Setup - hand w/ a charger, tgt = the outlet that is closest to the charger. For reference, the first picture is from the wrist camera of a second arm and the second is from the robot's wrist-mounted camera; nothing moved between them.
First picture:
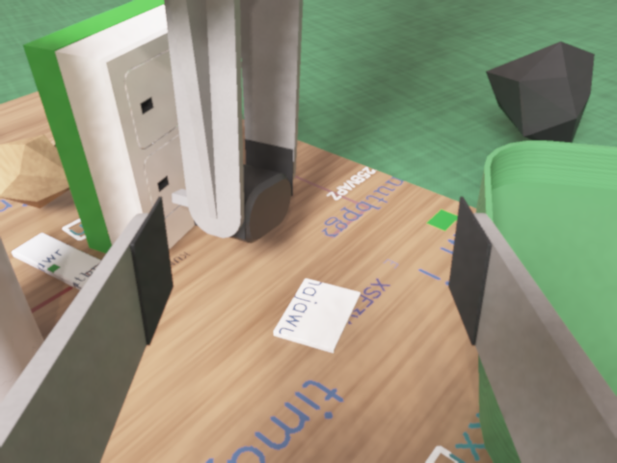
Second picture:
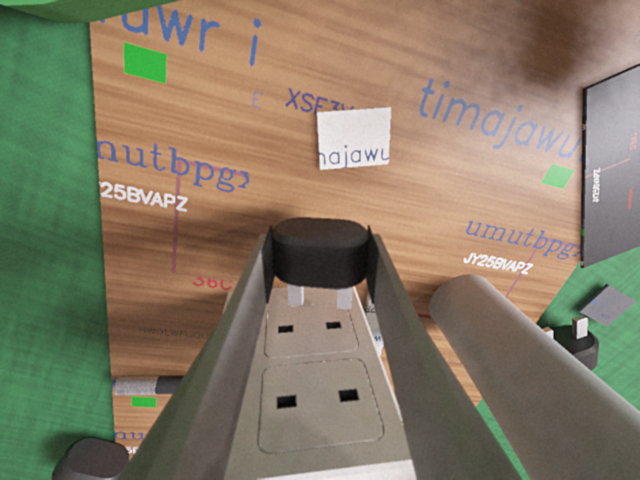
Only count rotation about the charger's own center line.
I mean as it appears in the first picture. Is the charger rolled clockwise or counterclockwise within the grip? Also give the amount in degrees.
7.6° clockwise

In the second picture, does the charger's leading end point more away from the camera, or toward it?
Away
